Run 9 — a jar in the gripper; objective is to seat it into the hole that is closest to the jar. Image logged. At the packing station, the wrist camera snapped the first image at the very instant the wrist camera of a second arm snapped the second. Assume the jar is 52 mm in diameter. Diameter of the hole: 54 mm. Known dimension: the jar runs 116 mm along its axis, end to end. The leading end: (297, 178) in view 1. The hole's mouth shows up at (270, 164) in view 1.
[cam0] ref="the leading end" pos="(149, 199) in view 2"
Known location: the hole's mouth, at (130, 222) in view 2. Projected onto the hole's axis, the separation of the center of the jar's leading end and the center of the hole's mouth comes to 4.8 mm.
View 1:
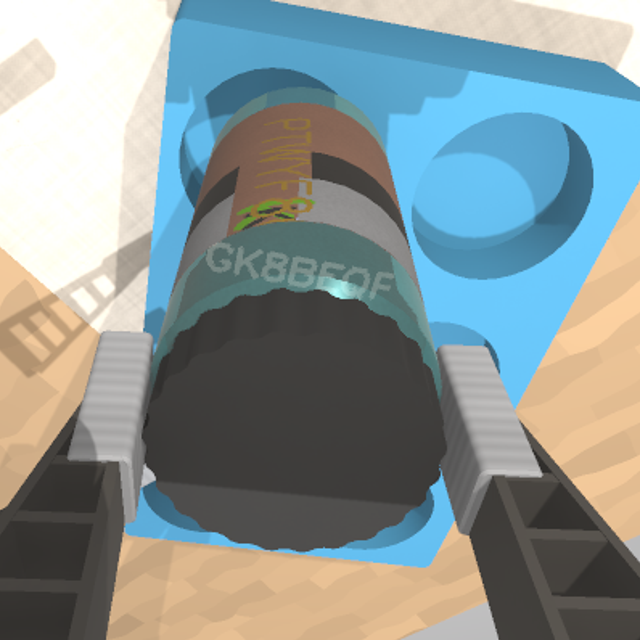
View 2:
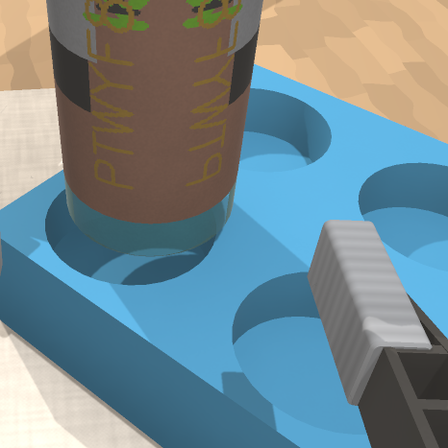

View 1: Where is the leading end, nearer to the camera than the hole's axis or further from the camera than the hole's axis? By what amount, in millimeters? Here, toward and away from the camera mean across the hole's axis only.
Further, 3.1 mm

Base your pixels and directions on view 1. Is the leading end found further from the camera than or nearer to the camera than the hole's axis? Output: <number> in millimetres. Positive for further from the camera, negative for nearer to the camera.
3.1
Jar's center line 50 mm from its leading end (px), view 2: (152, 60)

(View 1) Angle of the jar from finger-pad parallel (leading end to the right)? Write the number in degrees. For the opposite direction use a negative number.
4
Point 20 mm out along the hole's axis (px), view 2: (132, 172)

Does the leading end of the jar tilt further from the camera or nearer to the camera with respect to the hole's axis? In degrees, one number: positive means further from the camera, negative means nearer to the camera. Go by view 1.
1
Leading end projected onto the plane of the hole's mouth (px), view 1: (296, 171)
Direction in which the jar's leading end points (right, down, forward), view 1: [0.07, -0.62, 0.78]
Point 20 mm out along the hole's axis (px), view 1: (272, 192)

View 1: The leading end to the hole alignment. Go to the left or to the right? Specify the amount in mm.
Left, 7.4 mm

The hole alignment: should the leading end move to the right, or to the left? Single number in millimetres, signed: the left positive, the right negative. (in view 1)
7.4

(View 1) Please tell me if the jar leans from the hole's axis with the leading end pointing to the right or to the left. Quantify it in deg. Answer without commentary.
Right, 4°

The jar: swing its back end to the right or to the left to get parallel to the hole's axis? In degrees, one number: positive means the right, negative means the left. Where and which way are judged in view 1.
4
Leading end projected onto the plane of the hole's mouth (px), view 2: (148, 211)

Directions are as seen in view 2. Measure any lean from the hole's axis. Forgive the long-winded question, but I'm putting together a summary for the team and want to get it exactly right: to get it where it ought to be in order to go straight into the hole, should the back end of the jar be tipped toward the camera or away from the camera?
Away

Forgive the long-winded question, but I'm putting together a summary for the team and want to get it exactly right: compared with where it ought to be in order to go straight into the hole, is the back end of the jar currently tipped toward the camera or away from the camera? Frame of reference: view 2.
Toward
